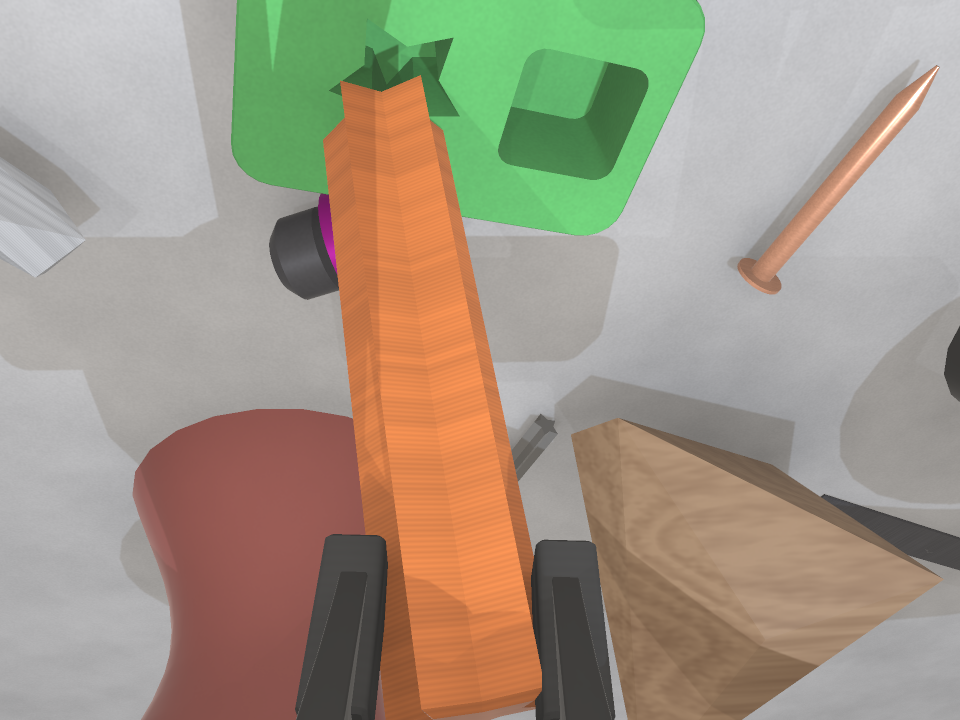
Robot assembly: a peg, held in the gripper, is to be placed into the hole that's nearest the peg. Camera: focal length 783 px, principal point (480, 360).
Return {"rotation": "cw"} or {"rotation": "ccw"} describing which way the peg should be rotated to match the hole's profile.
{"rotation": "cw"}
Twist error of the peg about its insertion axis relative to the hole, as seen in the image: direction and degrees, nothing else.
counterclockwise 12.8°
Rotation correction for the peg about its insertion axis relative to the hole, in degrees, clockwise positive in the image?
+12.8
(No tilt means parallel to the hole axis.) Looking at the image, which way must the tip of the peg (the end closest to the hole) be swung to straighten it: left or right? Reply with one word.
right
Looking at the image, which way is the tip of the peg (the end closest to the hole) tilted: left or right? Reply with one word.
left
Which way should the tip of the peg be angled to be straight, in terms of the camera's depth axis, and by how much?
Away from the camera, 13.5°
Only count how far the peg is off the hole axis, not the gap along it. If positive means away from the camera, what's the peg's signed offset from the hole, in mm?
+4.6 mm
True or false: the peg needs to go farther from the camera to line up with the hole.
False
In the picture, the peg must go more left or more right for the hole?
More right
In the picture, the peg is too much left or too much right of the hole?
Too much left
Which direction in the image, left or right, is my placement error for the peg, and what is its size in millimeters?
Left, 3.0 mm
